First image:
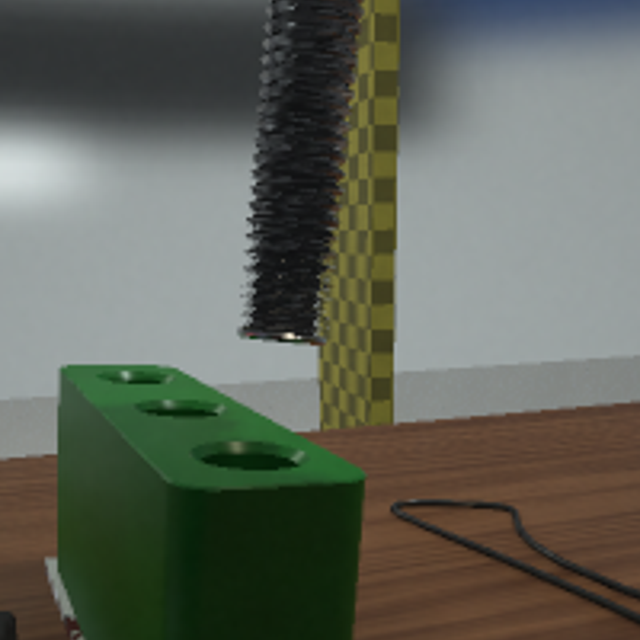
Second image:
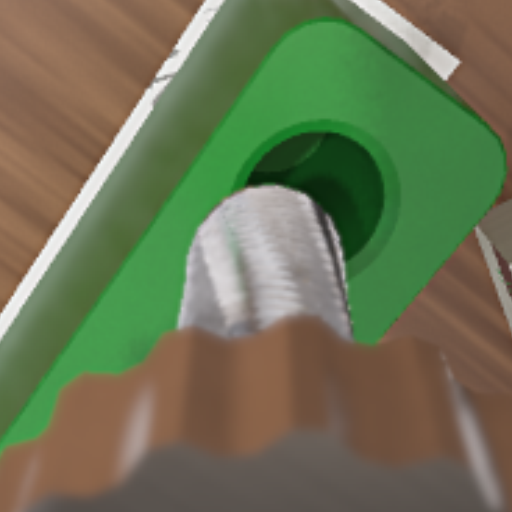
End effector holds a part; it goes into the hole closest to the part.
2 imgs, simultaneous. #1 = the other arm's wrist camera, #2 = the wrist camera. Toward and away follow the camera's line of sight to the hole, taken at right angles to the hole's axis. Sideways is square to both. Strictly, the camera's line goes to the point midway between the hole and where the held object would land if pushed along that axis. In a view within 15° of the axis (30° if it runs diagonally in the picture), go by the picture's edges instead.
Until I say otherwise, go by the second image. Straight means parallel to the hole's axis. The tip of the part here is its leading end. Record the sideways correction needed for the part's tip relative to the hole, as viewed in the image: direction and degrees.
Left, 4°
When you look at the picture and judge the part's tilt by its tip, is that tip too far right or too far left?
The tip is too far right.
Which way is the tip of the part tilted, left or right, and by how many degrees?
Right, 4 degrees
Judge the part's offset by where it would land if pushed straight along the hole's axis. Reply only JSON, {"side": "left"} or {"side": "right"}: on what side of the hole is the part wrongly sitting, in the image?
{"side": "left"}
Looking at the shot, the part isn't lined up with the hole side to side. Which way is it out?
Left
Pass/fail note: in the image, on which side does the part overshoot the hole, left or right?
Left
